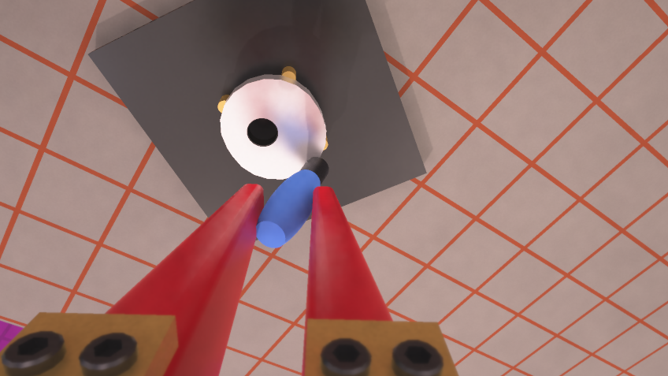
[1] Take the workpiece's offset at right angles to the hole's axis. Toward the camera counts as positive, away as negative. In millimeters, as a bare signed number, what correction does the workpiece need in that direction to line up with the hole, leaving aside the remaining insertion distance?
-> 12.6

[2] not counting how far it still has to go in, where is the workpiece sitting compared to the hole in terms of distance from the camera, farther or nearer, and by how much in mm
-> farther, 12.6 mm

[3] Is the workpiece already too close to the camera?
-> No

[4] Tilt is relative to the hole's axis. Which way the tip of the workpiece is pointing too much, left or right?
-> It points too much to the right.

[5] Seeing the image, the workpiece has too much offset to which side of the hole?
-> The right

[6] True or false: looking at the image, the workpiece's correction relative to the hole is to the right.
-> False

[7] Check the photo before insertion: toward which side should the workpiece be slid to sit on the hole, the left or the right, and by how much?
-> The left, 20.2 mm
